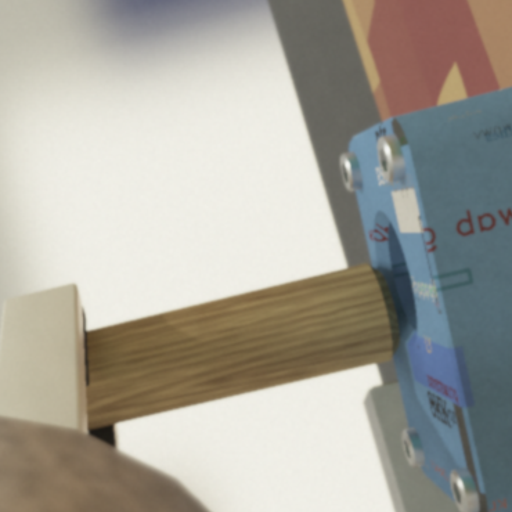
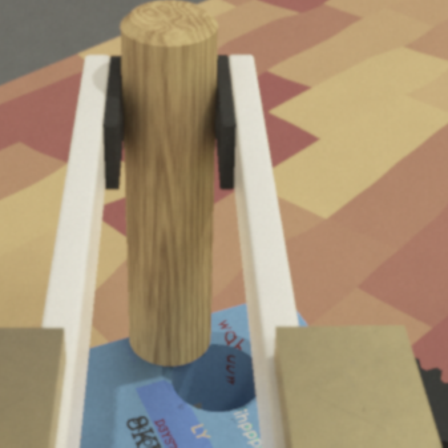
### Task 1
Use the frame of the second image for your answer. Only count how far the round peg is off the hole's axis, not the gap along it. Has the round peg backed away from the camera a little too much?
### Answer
Yes

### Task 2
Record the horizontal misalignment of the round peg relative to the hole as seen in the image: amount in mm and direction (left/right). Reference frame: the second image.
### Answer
10 mm left

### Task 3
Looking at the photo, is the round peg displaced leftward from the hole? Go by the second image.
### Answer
Yes
